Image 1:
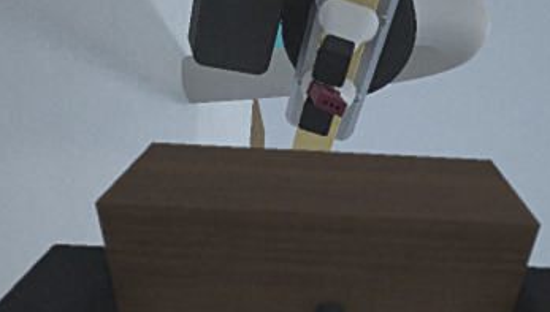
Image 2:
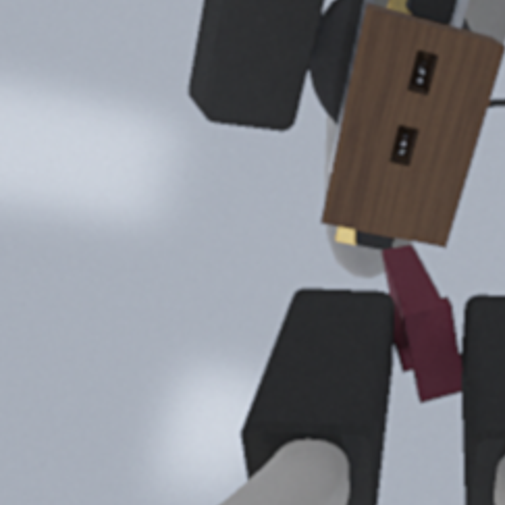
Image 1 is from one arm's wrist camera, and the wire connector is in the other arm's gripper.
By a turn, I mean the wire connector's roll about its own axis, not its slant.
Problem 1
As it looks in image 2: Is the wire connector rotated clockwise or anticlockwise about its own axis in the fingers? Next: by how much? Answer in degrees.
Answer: anticlockwise, 11°
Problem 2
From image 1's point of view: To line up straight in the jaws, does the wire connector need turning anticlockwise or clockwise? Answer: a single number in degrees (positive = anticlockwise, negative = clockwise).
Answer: 11
